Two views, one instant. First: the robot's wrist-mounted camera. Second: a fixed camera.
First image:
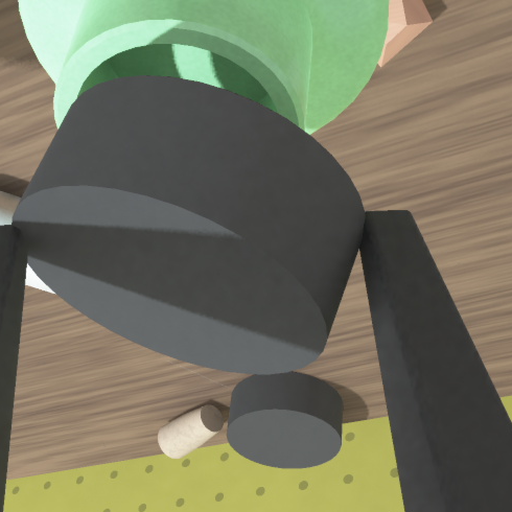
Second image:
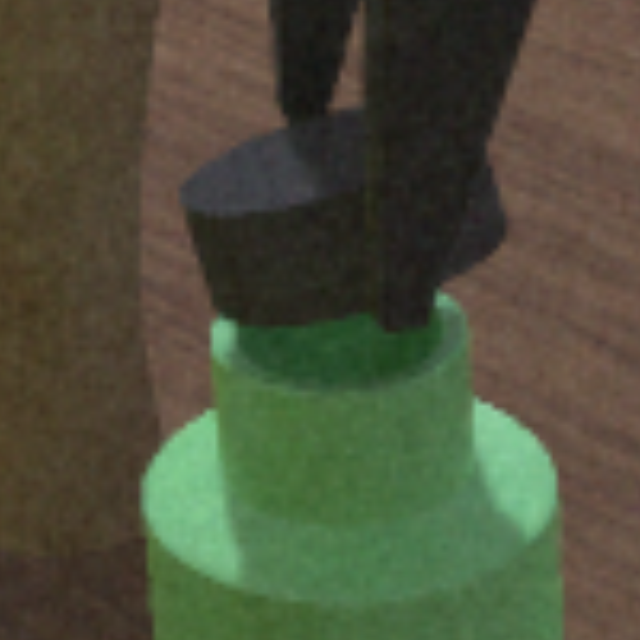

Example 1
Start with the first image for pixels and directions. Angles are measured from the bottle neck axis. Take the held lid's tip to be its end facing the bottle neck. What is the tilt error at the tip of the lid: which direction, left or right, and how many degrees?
Right, 12°

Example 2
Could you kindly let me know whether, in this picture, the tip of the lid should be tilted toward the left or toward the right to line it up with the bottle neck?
The tip should be tilted toward the left.

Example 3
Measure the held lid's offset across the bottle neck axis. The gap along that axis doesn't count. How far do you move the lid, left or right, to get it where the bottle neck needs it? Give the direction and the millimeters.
5.7 mm left

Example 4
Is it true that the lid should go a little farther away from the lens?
Yes

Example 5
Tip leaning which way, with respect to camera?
Toward the camera.

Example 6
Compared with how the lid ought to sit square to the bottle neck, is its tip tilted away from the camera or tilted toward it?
Toward it

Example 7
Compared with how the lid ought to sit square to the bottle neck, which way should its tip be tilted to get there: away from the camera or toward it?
Away from the camera
